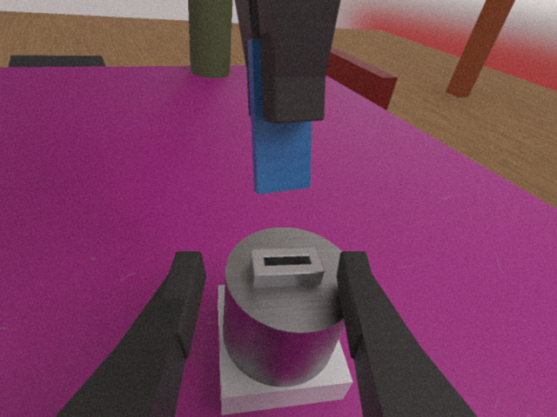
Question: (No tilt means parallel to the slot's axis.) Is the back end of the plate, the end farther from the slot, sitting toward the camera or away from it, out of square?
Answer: Away from it

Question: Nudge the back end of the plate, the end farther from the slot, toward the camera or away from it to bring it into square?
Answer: Toward the camera

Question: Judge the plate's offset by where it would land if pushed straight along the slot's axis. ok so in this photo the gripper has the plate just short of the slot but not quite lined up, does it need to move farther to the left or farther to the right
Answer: farther to the right

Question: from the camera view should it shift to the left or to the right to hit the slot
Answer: to the right

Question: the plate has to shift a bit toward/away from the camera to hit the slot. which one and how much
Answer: away, 2.0 mm

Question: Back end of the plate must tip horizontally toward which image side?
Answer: Right
